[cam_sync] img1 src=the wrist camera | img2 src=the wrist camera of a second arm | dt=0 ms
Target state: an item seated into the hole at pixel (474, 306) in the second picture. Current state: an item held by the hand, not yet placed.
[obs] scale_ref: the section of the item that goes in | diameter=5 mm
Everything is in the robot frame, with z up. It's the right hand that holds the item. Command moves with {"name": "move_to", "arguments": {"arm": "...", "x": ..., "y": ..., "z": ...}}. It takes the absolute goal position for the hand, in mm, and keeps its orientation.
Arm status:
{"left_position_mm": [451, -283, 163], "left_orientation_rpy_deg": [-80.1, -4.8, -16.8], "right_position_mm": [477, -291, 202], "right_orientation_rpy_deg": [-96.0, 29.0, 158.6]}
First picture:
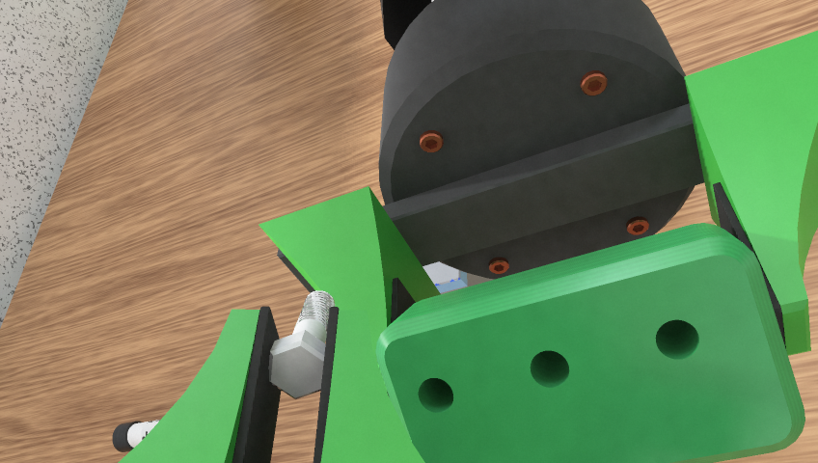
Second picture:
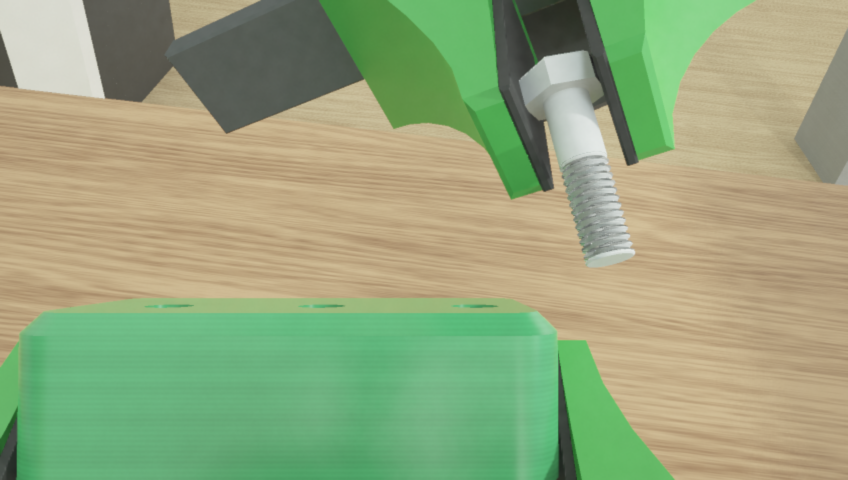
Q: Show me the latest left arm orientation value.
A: [-80.1, -4.8, -16.8]
